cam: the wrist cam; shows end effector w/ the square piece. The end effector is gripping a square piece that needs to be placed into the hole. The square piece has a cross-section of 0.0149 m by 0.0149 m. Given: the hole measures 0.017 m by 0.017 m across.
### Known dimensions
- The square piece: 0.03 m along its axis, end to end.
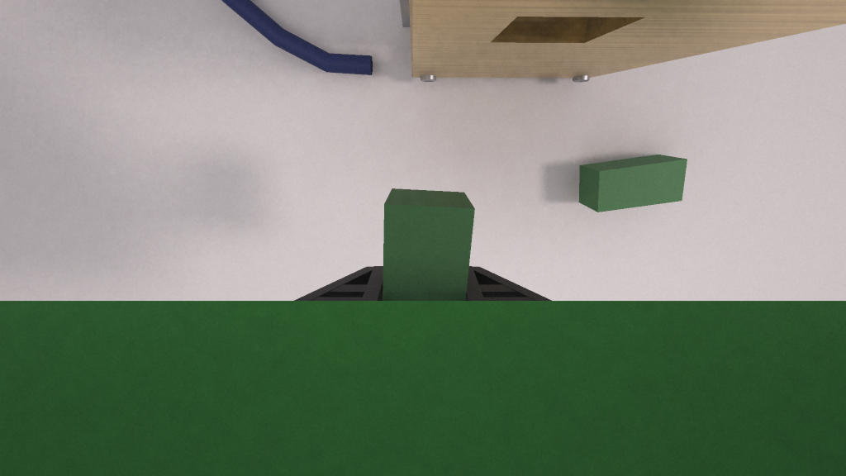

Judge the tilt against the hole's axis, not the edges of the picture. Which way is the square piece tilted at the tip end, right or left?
Right
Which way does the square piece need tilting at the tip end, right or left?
Left
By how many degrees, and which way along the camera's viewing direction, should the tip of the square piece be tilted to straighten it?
2° toward the camera
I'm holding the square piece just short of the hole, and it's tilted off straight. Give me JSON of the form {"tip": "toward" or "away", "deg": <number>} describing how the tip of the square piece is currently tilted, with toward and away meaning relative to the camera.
{"tip": "away", "deg": 2}
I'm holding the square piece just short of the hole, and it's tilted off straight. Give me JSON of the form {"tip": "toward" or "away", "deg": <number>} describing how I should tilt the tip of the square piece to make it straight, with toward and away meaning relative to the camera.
{"tip": "toward", "deg": 2}
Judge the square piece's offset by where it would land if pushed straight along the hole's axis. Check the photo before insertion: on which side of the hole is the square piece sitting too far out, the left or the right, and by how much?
The left, 19 mm
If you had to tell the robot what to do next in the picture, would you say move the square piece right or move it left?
I'd say move it right.
